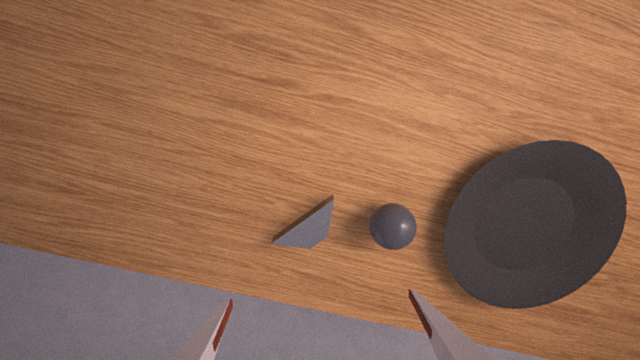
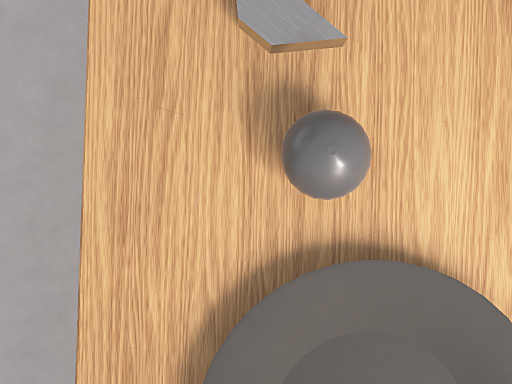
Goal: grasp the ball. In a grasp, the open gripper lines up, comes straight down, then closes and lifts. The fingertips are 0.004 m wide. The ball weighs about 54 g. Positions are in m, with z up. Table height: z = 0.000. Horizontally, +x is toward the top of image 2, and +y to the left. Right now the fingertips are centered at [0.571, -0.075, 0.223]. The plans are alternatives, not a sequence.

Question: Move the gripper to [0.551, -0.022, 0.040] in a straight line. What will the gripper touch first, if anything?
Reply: Nothing

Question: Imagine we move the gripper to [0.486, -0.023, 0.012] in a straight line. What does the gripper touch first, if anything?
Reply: The ball

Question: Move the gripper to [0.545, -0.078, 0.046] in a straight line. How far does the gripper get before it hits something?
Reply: All the way

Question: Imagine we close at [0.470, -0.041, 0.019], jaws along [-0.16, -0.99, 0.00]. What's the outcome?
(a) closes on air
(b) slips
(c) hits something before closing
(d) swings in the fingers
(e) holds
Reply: e
